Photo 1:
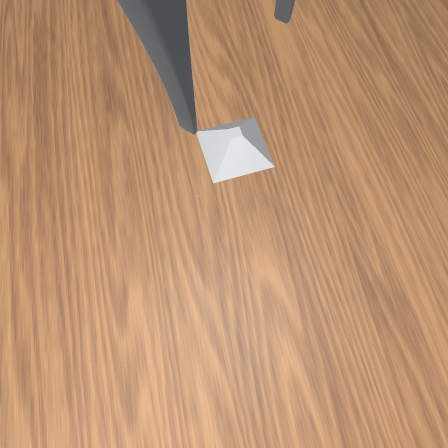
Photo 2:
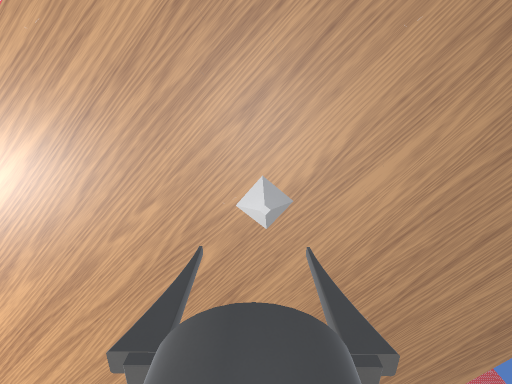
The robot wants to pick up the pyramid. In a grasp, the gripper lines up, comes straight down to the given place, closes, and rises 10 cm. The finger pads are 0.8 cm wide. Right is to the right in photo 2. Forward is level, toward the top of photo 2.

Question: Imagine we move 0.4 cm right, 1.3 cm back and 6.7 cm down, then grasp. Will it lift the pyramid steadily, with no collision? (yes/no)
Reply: no
